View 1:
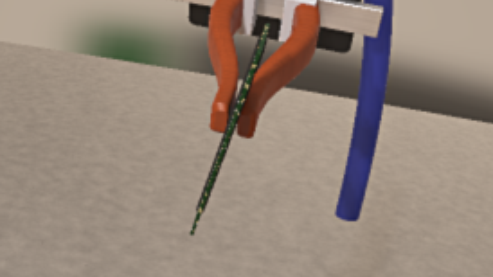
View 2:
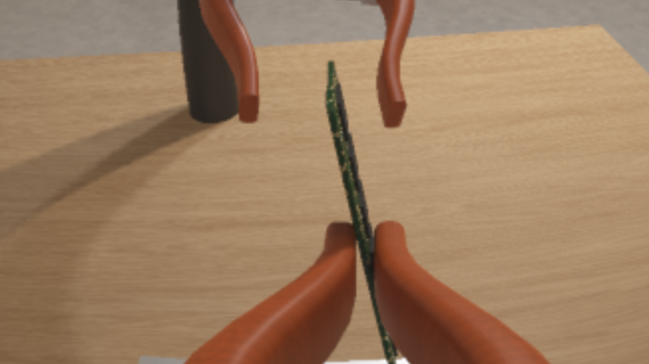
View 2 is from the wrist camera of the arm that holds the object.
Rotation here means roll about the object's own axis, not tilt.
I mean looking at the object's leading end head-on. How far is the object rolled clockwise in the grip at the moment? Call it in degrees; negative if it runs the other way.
10.5

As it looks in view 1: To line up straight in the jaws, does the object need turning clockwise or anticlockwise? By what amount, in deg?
10.5° anticlockwise

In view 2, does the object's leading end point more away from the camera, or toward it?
away

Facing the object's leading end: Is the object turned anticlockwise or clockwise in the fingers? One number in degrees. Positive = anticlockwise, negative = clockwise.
-10.5

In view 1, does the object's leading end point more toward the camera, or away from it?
toward
